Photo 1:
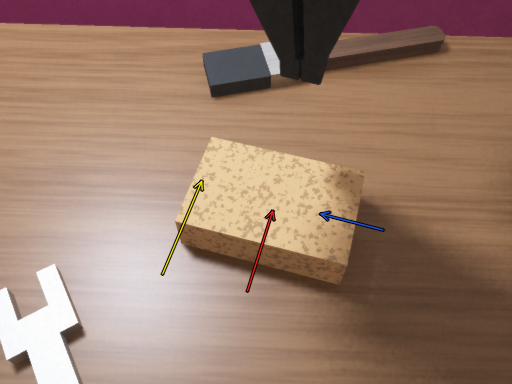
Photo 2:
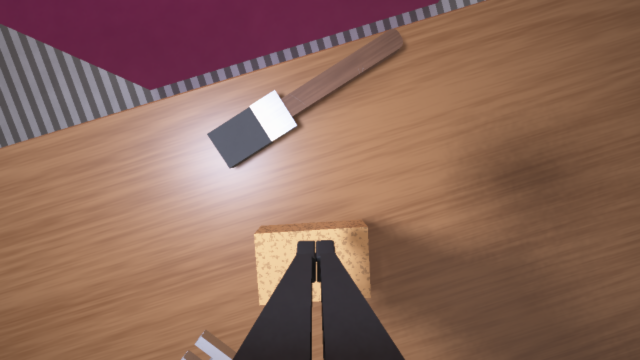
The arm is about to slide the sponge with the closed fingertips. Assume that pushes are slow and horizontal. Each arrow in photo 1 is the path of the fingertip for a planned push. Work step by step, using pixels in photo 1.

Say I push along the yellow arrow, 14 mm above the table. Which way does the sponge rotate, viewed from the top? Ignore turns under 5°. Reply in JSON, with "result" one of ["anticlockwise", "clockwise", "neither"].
Center of mass: (272, 207)
Path: (162, 274) to (201, 181)
Looking along the push, its line passes 47 mm left of the center of mass.
Pushing on the left turns it clockwise.
Answer: {"result": "clockwise"}
